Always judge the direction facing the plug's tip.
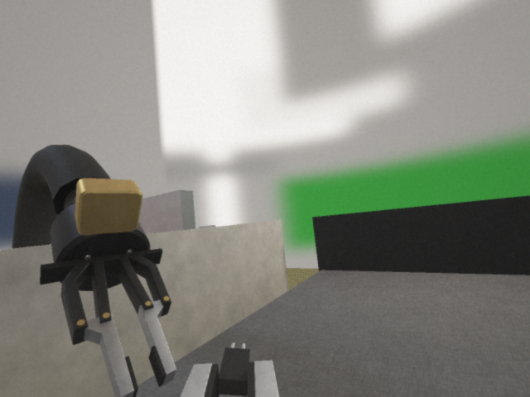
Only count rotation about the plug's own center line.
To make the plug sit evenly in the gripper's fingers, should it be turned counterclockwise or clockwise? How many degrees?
6 degrees clockwise
